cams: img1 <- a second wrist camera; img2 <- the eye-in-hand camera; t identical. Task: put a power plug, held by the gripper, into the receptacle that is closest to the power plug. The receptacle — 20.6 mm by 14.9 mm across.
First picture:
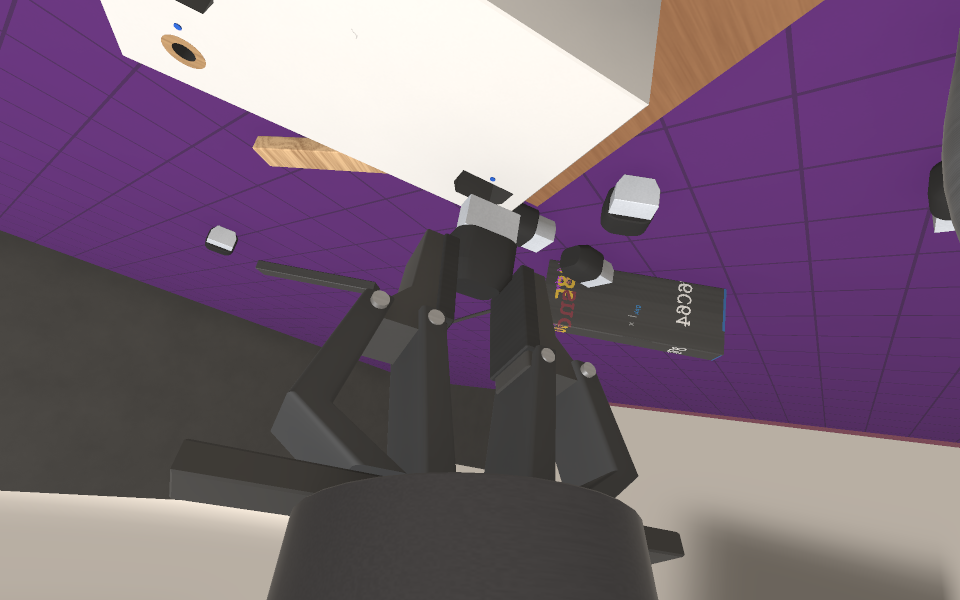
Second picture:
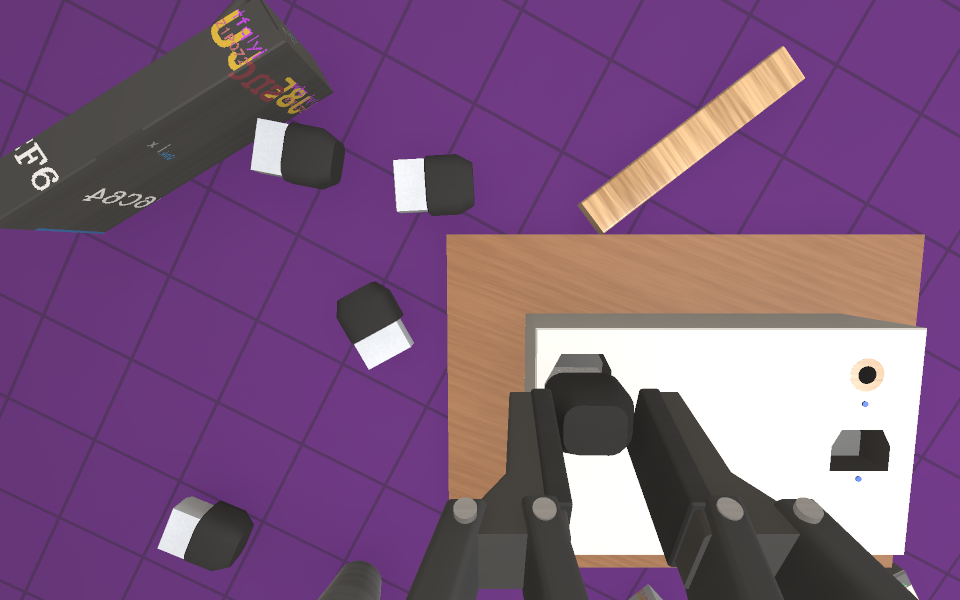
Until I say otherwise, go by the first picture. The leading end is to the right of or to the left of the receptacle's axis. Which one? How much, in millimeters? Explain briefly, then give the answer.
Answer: Leading end at (487, 212), receptacle at (480, 190)
Gap along the axis ≈ 8.4 mm
Pushed straight in, it lands at (492, 193)
Its miss has a component of 12.1 px to the right
Scale that way ≈ 2.7 px/mm
Offset = 12.1 / 2.7 = 4.5 mm
So: 4.5 mm right

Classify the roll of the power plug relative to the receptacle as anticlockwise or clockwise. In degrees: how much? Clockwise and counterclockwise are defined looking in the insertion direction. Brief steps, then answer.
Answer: Across its leading end, its midline runs from (463, 202) to (510, 222)
Matched to the receptacle, that would run from (463, 202) to (510, 222)
So it's rolled about 0°
So: 0°

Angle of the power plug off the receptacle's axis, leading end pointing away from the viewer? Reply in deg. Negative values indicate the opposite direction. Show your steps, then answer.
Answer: If it were straight, the power plug would be seen about 61° from end-on
It's seen about 58° from end-on
Its tail end leans 61 - 58 = 3° toward the viewer, so its leading end points away from the viewer
So: 3

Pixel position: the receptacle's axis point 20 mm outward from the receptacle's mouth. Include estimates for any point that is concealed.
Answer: (468, 238)

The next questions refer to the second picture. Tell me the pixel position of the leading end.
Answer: (574, 387)

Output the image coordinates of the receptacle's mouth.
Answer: (581, 375)

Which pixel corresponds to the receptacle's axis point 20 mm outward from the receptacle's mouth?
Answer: (596, 393)

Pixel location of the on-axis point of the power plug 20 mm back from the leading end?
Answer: (587, 413)

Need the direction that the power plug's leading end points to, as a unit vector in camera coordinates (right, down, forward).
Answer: [0.03, -0.17, 0.99]

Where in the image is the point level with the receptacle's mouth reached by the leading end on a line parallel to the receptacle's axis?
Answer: (569, 380)

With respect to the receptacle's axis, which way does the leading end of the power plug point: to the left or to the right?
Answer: Right

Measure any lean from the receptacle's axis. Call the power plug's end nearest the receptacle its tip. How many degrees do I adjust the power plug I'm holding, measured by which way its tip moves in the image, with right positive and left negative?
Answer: -2°
